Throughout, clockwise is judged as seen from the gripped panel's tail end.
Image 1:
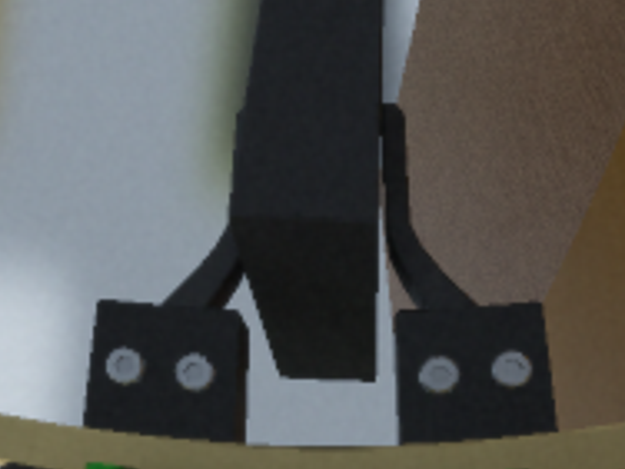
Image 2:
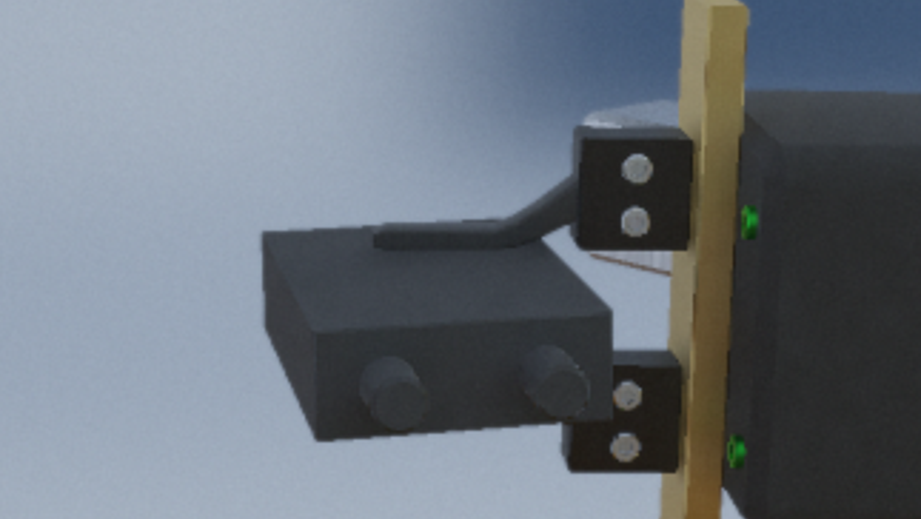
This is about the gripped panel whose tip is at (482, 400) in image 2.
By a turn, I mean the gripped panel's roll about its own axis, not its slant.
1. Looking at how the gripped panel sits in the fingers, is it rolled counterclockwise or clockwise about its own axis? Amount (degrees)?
clockwise, 3°
